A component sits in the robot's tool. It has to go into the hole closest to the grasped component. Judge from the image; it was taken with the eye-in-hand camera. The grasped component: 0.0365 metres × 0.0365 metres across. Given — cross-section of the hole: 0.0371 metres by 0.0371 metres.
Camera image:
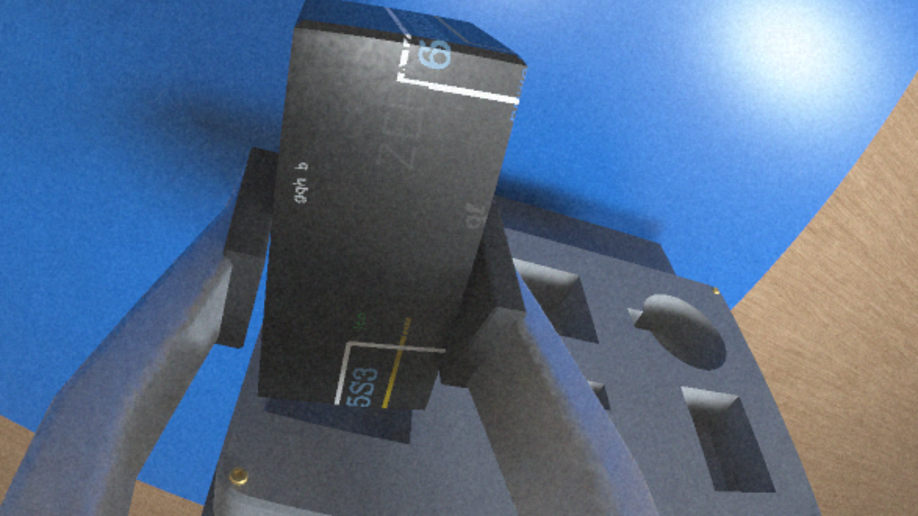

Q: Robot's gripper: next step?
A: Tilt the component's rear end 6° right and 6° toward the camera, pivoting on its tip. Turn it 7° clockwise, as seen from its rear end. Shift the component 3 mm right and 7 mm away from the camera. Then push it straight in.

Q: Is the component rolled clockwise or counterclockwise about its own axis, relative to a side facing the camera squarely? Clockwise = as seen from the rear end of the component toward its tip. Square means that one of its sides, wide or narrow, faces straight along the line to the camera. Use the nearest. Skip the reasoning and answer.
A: counterclockwise

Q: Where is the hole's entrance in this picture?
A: (346, 373)

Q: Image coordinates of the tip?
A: (340, 352)

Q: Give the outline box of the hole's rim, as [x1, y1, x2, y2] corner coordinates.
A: [263, 309, 415, 444]

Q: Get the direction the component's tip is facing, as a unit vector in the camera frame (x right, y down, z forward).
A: [-0.16, 0.87, 0.46]

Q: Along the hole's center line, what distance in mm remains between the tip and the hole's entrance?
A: 14 mm

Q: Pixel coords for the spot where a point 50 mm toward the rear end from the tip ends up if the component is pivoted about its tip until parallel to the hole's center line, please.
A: (398, 178)

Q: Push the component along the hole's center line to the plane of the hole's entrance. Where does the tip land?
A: (328, 388)

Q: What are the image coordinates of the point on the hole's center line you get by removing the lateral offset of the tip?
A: (359, 337)
